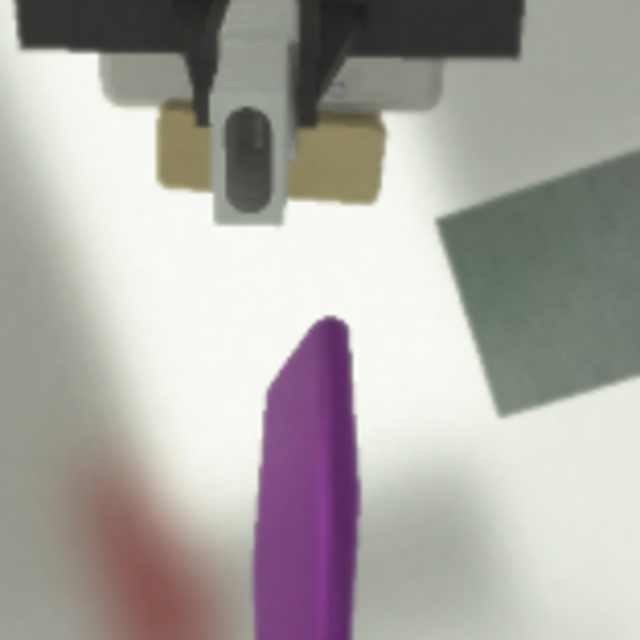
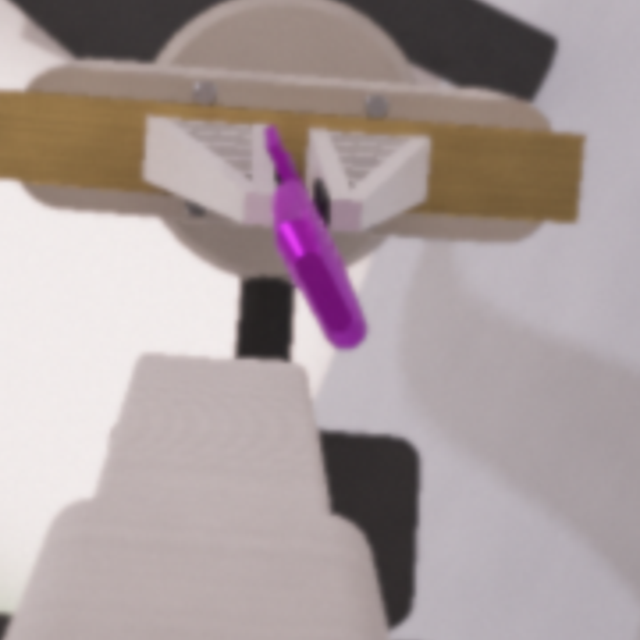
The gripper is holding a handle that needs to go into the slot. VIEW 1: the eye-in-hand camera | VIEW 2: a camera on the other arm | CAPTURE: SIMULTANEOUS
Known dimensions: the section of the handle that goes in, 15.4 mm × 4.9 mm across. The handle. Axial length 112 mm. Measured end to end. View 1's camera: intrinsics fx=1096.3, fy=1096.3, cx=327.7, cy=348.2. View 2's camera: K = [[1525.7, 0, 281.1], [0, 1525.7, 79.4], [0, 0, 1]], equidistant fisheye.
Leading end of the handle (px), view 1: (307, 349)
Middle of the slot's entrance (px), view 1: (248, 161)
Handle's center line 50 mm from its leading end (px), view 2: (306, 223)
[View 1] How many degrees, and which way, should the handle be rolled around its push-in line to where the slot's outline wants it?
31.9° counterclockwise.
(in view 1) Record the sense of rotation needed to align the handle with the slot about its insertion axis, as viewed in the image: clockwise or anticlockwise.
anticlockwise
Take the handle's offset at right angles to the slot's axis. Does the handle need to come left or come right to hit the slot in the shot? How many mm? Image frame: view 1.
Left, 10.4 mm
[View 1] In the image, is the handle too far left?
No
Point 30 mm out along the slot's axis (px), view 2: (218, 403)
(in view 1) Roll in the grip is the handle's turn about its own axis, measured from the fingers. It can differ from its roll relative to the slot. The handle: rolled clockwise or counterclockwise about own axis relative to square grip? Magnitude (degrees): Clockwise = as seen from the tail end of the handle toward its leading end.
Clockwise, 31.9°
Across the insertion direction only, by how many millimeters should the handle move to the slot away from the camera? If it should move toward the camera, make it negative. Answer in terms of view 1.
-6.3 mm
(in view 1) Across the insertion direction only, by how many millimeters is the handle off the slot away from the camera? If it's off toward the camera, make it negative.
+6.3 mm
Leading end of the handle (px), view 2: (324, 292)
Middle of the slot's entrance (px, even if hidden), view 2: (210, 510)
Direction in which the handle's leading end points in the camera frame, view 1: [-0.01, -0.48, 0.88]
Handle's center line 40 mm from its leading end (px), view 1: (305, 554)
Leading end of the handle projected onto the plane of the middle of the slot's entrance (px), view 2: (359, 426)
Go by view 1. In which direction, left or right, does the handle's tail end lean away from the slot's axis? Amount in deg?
0.0°
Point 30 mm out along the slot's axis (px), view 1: (237, 233)
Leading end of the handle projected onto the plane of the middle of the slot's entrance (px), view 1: (308, 203)
